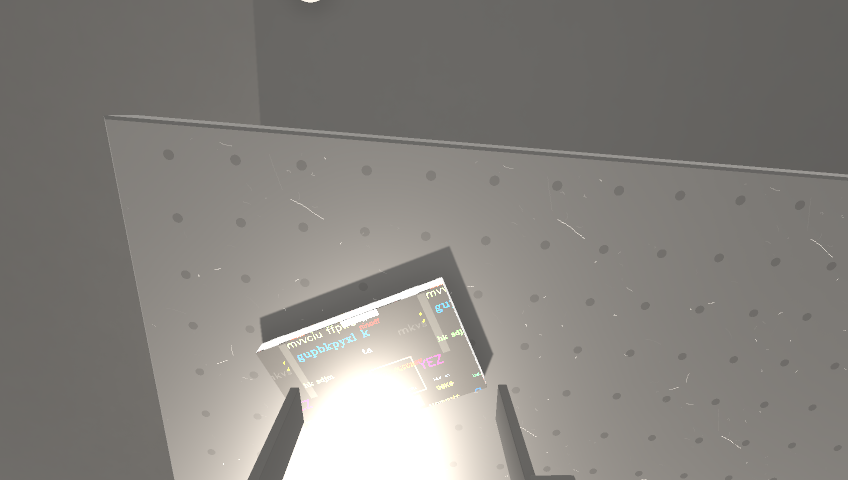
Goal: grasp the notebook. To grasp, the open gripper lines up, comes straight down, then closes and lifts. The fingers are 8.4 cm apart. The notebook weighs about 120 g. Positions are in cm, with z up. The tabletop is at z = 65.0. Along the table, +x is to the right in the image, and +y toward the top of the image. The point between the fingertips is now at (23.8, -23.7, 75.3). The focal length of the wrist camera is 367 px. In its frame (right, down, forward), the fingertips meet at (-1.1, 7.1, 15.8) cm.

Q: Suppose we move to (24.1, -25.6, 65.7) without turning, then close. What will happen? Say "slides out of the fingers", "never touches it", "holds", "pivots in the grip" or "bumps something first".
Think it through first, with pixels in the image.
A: Open fingertips: (351, 322) and (472, 320)
Their height above the table: 0.7 cm
Way in: a finger hits the notebook at (344, 320).
Answer: bumps something first
